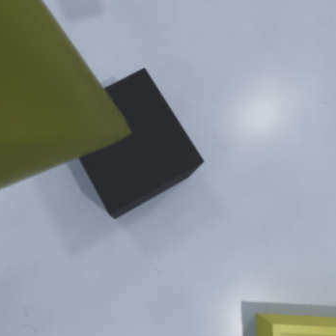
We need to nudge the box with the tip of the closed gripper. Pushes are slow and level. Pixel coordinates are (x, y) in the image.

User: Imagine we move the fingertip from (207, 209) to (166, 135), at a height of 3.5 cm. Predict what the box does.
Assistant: It slides, and turns counterclockwise by about 25° (seen from above).
